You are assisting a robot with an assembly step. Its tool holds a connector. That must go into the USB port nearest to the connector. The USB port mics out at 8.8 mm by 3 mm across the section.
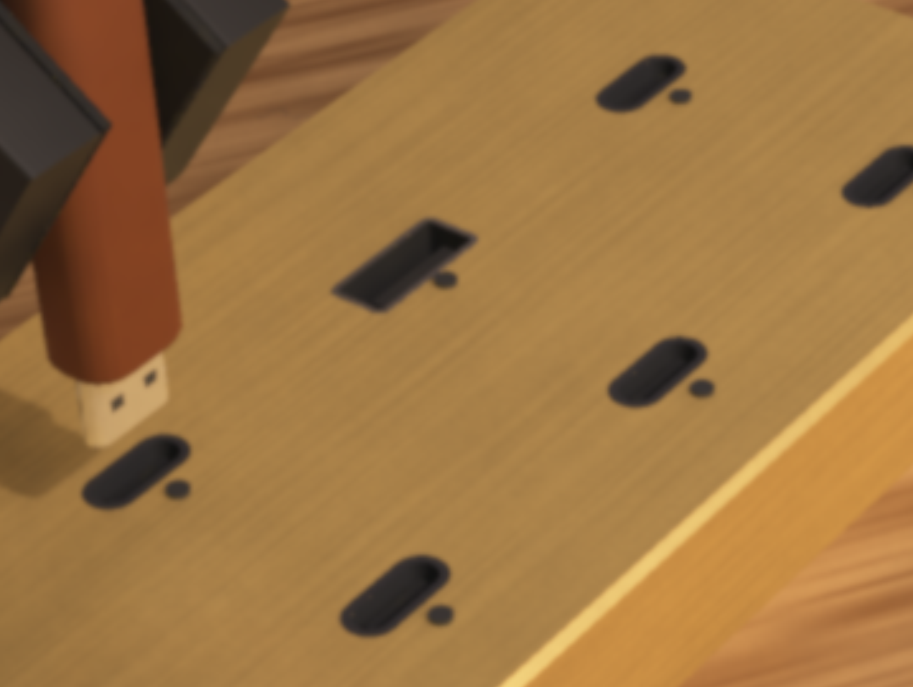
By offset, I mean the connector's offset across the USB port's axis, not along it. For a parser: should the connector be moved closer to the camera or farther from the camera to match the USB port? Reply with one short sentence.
It should be moved farther from the camera.
